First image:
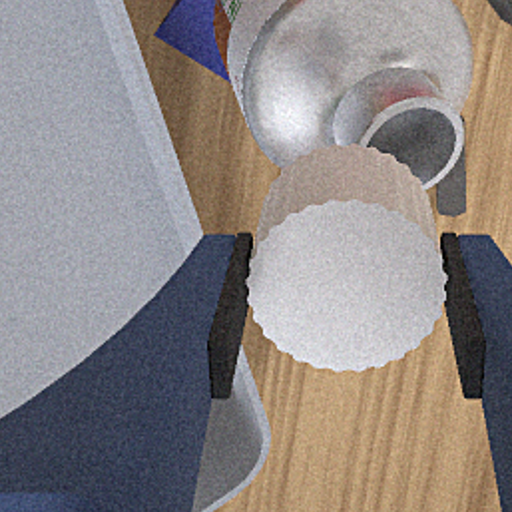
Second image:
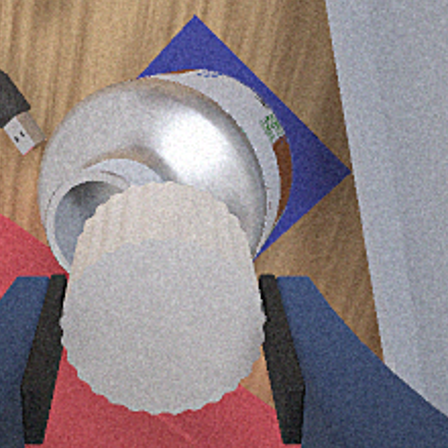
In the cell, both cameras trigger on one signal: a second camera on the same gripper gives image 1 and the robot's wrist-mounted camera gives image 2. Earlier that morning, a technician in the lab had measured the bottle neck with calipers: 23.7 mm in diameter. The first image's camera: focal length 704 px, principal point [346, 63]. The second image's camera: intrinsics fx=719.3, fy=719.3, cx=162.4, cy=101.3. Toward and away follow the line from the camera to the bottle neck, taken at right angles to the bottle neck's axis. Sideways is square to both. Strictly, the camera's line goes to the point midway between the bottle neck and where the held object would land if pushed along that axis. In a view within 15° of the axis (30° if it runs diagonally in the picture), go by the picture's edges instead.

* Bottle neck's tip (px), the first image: [410, 150]
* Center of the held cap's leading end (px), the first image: [346, 222]
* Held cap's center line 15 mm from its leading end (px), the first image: [346, 273]
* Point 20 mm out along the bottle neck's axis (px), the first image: [457, 216]
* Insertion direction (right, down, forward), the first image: [-0.32, -0.46, 0.83]
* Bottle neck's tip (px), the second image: [98, 230]
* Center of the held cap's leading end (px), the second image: [162, 261]
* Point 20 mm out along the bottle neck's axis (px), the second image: [49, 262]
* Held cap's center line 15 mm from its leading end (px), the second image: [162, 314]
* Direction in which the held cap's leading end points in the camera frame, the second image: [0.00, -0.30, 0.95]
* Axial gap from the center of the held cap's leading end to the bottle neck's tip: 14.8 mm
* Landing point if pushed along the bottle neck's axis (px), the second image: [188, 237]
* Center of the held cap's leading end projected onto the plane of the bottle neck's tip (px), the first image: [321, 171]

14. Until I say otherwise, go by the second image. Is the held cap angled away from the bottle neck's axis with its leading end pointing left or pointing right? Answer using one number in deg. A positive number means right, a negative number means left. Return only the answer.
-18

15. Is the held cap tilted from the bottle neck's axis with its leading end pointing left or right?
Left

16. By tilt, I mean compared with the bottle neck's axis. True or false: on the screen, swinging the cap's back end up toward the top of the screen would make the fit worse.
False

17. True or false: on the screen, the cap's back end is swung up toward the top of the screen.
False
